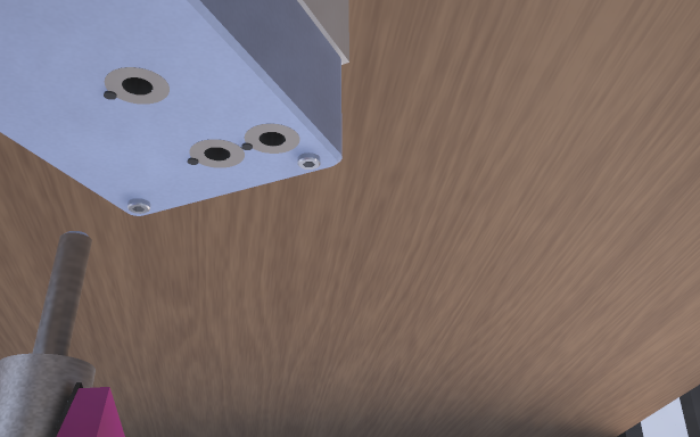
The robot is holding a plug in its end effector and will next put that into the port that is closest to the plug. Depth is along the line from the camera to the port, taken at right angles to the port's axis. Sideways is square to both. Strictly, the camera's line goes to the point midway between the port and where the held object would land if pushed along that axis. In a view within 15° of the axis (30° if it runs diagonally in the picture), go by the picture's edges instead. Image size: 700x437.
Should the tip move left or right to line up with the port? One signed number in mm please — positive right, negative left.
4

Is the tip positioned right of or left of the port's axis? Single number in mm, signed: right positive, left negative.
-4

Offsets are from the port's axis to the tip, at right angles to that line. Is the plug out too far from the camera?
No

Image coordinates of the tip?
(76, 235)

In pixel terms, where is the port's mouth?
(137, 86)

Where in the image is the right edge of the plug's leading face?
(88, 236)

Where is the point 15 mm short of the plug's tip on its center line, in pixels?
(52, 344)

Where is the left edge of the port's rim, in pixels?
(121, 83)

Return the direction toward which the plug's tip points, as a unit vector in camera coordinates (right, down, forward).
[-0.07, -0.84, 0.54]

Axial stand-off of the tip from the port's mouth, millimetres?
31 mm

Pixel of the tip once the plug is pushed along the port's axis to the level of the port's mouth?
(111, 58)

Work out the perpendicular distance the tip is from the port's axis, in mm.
7

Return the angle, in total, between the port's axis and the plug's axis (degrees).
1
